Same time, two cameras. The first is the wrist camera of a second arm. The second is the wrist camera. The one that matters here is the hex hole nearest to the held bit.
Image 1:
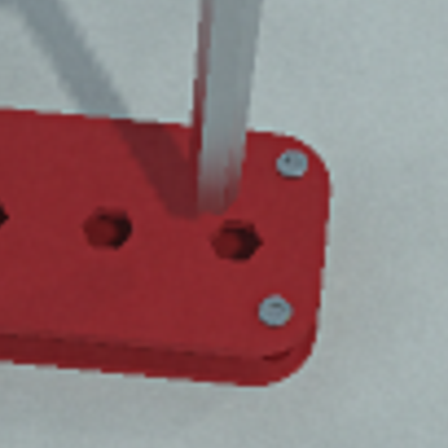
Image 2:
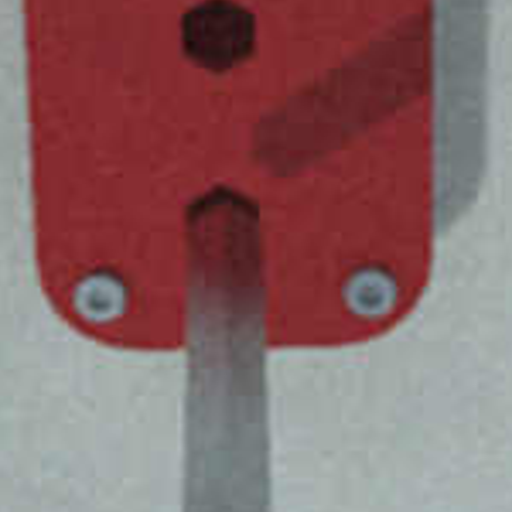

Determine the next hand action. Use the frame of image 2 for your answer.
Tilt the held bit's tail end 4° to the near side, pivoting on its tip. Shift the held bit 3.0 mm to the far side. Then push it straight in.

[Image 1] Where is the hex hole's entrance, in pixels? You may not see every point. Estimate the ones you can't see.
[235, 240]

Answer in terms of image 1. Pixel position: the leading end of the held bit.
[211, 196]

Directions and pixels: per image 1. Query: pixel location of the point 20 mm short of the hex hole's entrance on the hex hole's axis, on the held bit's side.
[234, 149]

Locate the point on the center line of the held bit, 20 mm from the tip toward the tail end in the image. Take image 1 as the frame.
[221, 99]

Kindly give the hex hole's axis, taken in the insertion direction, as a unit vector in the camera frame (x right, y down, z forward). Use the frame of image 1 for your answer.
[0.00, 0.48, 0.88]

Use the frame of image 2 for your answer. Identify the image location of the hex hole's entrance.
[222, 223]

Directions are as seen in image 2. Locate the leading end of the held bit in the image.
[225, 237]

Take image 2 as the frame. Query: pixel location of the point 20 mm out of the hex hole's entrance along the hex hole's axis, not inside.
[222, 337]

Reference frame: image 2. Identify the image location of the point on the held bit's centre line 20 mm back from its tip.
[226, 378]

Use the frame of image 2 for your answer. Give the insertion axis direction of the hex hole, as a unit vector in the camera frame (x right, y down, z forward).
[0.02, -0.23, 0.97]

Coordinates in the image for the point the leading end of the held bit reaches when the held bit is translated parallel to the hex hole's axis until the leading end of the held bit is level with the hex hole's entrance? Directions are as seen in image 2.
[225, 190]

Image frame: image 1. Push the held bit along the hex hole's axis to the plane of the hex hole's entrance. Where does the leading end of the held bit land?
[212, 236]
